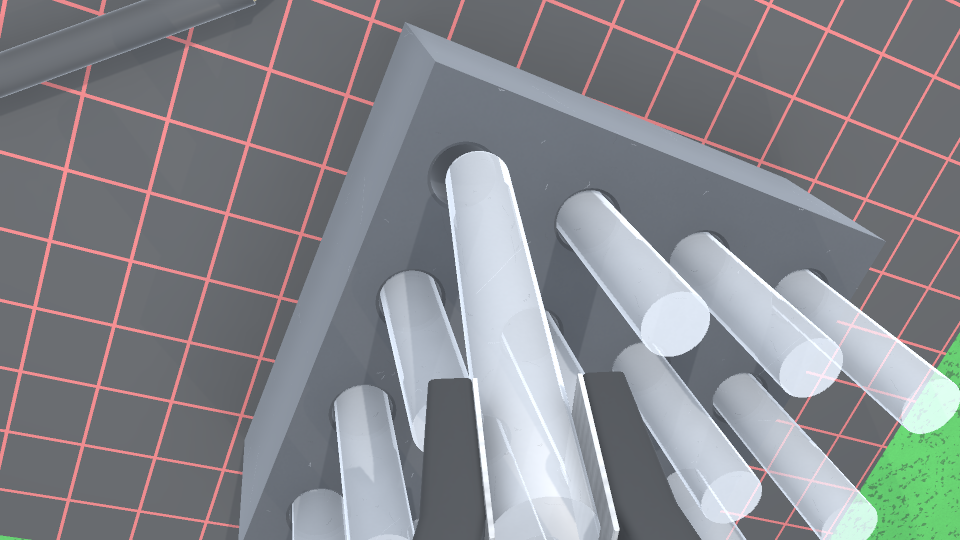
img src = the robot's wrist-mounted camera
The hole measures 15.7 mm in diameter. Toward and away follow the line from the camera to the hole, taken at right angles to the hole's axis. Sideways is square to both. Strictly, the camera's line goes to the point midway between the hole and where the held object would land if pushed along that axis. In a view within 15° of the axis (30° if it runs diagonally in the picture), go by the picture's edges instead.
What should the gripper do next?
Tilt the gripped test tube's back end 9° right and 4° toward the camera, pivoting on its leading end. Shift the gripped test tube 2.5 mm left and 3.2 mm away from the camera. Then guide it straight in.
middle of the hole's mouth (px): [464, 177]
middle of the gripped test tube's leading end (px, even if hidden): [477, 178]
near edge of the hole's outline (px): [447, 150]
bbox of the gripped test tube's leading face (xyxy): [448, 152, 505, 203]
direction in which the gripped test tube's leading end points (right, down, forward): [-0.09, -0.54, 0.84]
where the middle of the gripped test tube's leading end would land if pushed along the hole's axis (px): [466, 161]
